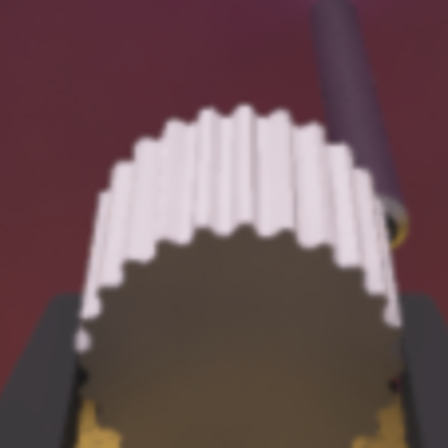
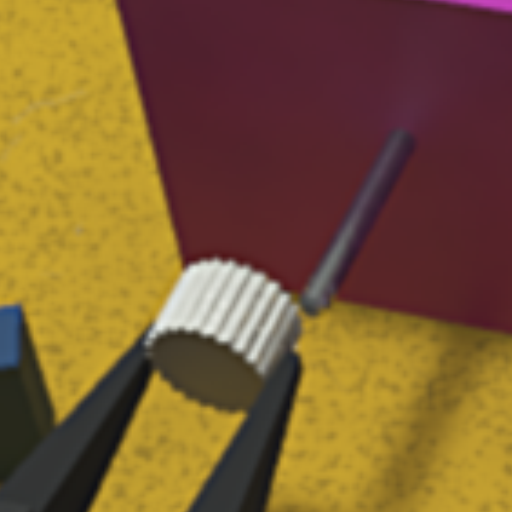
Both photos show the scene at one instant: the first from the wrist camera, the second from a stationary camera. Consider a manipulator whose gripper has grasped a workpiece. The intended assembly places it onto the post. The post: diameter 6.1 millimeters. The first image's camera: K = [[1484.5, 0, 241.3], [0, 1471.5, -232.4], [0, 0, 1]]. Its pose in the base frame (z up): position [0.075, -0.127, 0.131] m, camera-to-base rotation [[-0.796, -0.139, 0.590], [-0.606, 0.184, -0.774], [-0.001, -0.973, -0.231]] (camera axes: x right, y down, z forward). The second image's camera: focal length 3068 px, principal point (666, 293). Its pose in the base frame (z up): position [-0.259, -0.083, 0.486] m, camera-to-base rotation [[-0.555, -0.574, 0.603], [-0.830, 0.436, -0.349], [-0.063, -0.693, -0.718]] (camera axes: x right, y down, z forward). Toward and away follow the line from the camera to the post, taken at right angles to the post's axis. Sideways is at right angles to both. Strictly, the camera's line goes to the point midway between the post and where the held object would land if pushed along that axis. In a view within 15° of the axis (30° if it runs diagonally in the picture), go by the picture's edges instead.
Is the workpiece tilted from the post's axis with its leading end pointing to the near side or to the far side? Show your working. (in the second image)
If it were straight, the workpiece would be seen about 53° from end-on
It's seen about 57° from end-on
Its back end leans 57 - 53 = 4° to the far side, so its leading end points to the near side
So: Near side
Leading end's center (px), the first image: (240, 233)
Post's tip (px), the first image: (377, 230)
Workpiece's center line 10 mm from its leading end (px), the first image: (240, 304)
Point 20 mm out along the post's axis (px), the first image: (405, 365)
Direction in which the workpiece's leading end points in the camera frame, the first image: [0.00, -0.30, 0.95]
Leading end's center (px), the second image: (242, 304)
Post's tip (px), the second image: (309, 311)
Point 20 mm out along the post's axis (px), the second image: (270, 384)
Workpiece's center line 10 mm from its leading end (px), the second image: (221, 343)
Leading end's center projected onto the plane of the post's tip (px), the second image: (249, 293)
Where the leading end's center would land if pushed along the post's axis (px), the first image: (239, 214)

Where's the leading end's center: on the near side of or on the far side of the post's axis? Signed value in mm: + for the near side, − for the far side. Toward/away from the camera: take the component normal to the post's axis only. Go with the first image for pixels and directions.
3.3
